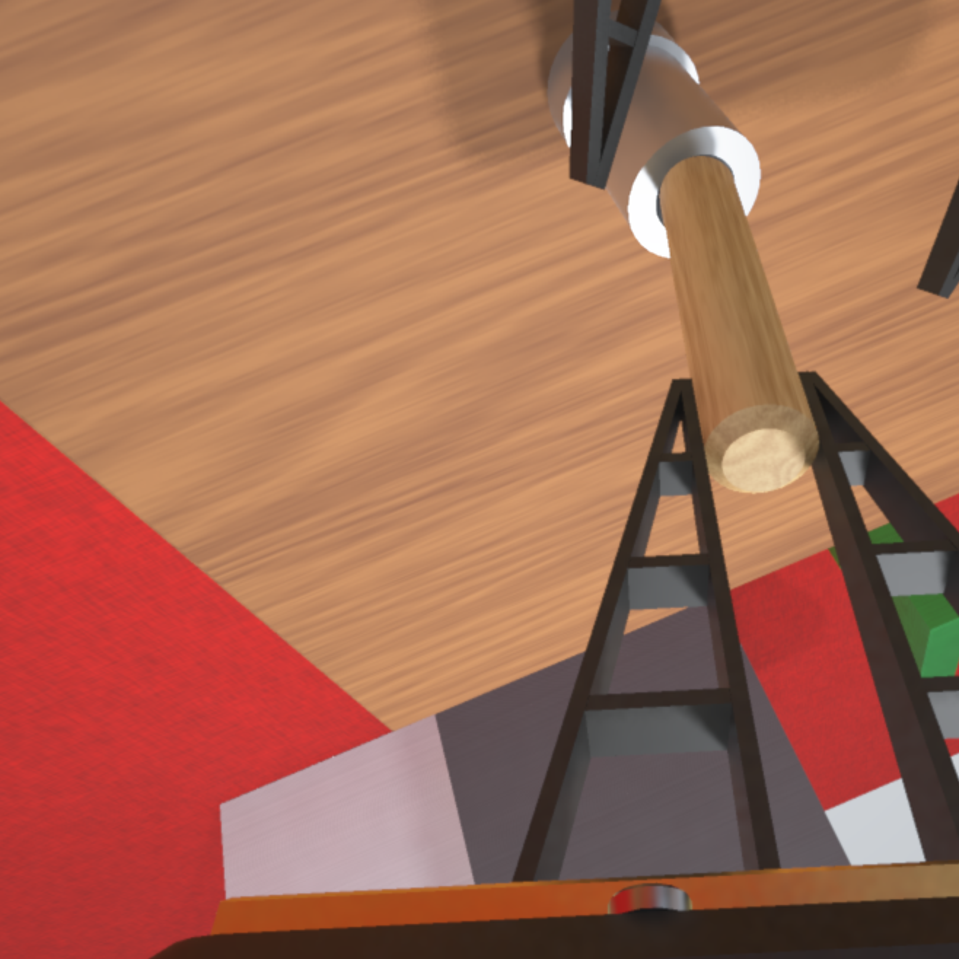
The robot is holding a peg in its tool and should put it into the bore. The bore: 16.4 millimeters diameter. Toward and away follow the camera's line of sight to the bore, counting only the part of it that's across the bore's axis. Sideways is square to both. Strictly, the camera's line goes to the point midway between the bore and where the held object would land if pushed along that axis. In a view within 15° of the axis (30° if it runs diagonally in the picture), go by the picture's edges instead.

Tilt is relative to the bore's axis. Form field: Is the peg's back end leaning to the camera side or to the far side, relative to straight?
The back end leans 16° to the camera side.
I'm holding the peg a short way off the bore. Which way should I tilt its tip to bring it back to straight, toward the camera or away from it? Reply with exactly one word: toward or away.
toward
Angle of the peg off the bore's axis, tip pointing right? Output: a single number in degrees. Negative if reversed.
9
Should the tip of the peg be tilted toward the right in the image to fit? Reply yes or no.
no
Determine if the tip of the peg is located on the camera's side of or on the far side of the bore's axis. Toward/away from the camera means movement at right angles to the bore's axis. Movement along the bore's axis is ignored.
camera's side
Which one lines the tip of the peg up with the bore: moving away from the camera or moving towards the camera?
away
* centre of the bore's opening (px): [695, 195]
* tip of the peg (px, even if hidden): [696, 189]
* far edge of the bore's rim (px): [714, 222]
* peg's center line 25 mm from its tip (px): [712, 254]
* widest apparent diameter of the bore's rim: 90 px
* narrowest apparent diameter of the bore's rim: 68 px
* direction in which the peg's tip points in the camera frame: [-0.03, -0.69, 0.72]
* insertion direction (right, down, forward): [-0.33, -0.74, 0.59]
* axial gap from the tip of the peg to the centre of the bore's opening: 3 mm
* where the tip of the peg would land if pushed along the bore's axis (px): [689, 180]
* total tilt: 19 degrees
